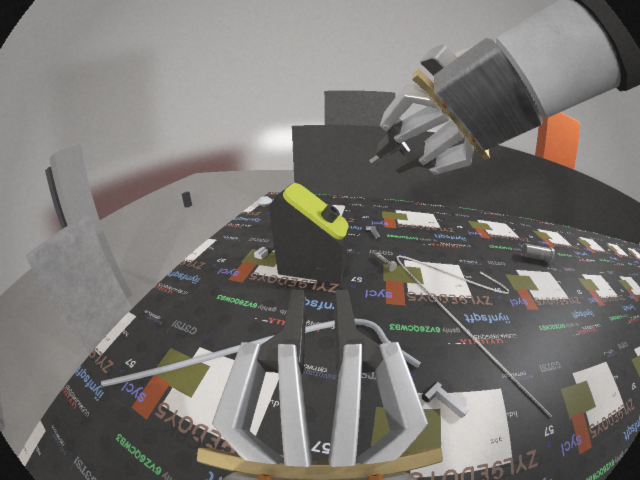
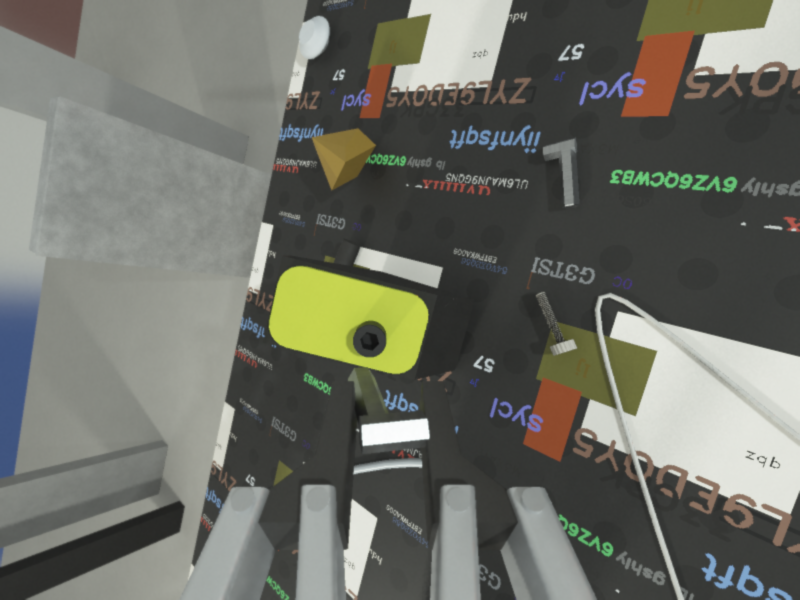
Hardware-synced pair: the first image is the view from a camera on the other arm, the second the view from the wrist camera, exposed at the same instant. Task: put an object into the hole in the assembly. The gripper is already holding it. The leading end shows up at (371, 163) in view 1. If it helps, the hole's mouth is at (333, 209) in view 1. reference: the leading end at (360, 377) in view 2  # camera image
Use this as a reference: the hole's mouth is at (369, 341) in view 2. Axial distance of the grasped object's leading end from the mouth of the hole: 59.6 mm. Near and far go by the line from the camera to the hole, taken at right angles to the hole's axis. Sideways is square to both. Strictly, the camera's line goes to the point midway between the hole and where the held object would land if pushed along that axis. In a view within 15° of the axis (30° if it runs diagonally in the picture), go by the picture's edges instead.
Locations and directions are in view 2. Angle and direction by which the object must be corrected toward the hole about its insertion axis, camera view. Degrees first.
14.3° clockwise

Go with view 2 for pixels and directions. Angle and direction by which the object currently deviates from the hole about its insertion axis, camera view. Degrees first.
14.3° counterclockwise

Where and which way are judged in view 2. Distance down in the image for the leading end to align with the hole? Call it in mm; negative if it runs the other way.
2

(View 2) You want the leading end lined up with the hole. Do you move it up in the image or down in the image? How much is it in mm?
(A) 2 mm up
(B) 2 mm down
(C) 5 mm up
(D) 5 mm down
B
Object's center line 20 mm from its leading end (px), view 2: (370, 408)
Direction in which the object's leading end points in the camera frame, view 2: [-0.20, -0.21, 0.96]
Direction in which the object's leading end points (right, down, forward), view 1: [-0.71, 0.48, 0.51]
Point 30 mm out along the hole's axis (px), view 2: (366, 359)

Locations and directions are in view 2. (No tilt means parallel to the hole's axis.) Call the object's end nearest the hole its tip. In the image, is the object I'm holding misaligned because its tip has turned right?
No

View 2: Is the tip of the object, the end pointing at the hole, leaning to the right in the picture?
No
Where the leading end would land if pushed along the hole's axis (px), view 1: (333, 208)
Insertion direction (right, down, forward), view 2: [0.00, -0.12, 0.99]
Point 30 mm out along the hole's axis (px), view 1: (352, 187)

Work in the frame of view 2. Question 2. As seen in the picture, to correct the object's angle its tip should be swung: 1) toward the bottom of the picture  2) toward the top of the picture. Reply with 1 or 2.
1

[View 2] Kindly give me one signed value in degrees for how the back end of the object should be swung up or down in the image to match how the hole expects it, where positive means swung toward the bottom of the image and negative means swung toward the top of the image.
-5.3°
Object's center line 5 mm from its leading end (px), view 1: (376, 160)
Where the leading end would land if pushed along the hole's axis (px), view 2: (369, 336)

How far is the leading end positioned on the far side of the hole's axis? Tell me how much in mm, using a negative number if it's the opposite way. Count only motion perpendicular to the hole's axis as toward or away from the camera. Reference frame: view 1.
2

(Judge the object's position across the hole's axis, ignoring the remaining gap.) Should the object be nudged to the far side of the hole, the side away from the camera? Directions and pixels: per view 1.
No
